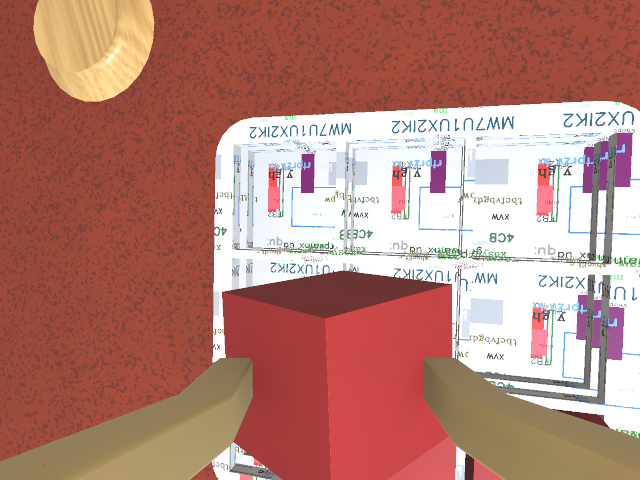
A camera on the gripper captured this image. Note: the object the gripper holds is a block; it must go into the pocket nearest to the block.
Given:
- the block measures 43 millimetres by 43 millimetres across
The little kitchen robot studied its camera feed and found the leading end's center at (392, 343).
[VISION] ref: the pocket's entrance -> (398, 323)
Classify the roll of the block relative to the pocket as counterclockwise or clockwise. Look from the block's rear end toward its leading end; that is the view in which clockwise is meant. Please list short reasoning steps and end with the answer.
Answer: Across its leading end, its midline runs from (390, 276) to (393, 408)
Matched to the pocket, that would run from (392, 276) to (392, 407)
So it's rolled about 2° counterclockwise
So: counterclockwise
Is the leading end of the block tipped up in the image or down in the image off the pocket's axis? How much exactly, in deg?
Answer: 3 deg up
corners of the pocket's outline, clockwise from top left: (342, 263), (461, 268), (457, 387), (340, 374)
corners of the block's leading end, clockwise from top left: (342, 270), (451, 284), (453, 433), (346, 388)
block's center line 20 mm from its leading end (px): (348, 359)
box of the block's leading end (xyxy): [342, 270, 453, 433]
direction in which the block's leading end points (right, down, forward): [0.75, -0.08, 0.66]
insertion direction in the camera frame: [0.26, -0.03, 0.97]
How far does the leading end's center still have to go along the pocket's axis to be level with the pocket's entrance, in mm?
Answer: Hard to tell from nearly end-on: probably 23 to 41 mm. A side view would settle it.
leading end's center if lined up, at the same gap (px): (390, 343)
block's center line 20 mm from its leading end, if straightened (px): (385, 362)
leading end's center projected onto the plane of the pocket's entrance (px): (399, 322)
